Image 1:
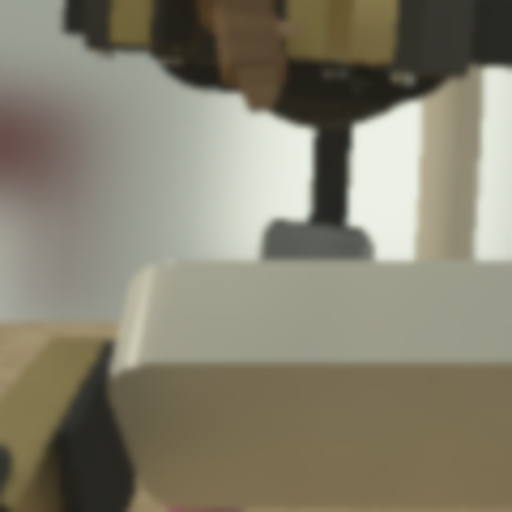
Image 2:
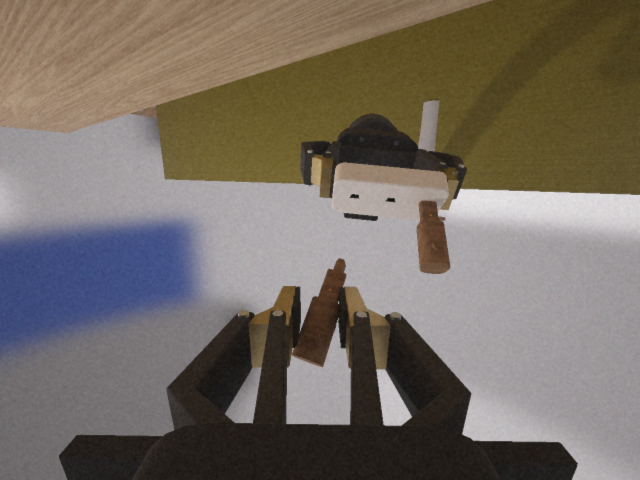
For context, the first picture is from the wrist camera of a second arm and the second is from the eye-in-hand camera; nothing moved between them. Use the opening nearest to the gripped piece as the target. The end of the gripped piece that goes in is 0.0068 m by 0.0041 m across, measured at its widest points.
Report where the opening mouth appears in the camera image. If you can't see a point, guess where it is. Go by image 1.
(262, 351)
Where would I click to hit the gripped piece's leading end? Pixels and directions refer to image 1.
(261, 109)
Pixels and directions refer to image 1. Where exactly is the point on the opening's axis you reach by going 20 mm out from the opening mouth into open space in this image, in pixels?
(275, 241)
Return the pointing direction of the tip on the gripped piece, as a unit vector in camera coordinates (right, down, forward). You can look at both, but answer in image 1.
[0.22, 0.71, -0.67]
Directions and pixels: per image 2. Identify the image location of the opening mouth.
(354, 196)
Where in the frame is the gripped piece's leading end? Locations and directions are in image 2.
(341, 259)
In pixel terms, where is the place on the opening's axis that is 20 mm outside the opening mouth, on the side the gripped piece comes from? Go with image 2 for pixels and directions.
(353, 219)
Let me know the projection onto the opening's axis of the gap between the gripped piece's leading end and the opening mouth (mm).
52.9
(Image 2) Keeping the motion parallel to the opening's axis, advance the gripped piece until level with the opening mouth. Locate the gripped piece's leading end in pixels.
(347, 192)
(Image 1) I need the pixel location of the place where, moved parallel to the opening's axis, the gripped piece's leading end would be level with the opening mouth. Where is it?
(223, 365)
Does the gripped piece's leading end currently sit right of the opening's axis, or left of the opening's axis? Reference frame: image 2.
Left
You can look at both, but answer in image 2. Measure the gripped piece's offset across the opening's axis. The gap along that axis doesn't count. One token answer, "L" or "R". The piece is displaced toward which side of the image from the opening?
L
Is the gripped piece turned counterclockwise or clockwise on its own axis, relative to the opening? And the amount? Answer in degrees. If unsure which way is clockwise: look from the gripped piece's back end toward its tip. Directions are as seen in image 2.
Hard to tell from this view: somewhere between 0.0° and 37.0° counterclockwise. I'd look again from closer, or from another side.
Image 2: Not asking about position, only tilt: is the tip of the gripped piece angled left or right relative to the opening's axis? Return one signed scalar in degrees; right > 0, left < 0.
12.7
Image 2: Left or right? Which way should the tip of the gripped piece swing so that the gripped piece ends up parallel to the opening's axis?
Left
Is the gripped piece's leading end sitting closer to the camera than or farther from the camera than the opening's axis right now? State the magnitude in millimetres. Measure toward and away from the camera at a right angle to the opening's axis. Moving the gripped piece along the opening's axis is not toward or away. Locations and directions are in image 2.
3.8 mm closer
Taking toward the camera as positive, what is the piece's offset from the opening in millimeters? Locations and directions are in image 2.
3.8 mm
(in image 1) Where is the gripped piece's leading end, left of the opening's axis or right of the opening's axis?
Left
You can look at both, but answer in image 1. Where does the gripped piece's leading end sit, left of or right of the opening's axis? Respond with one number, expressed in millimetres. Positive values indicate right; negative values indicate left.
-5.2
